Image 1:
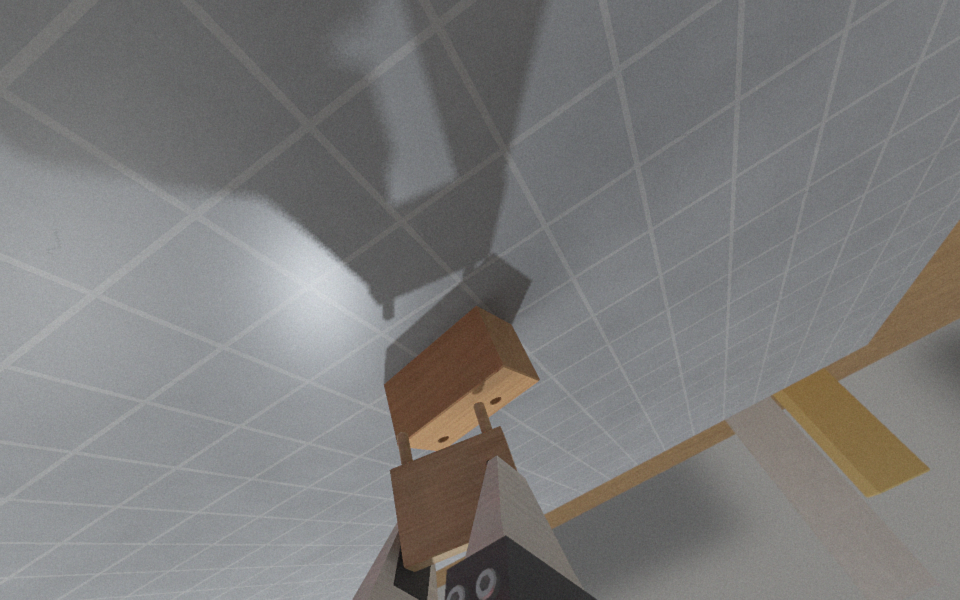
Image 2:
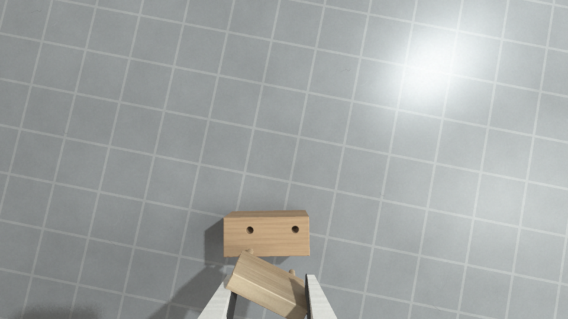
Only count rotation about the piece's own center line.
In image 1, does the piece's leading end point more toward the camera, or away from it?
Away
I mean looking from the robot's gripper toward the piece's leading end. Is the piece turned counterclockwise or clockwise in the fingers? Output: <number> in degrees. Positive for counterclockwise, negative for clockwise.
-27
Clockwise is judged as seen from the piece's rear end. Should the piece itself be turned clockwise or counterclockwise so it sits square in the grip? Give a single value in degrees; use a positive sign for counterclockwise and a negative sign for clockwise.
27
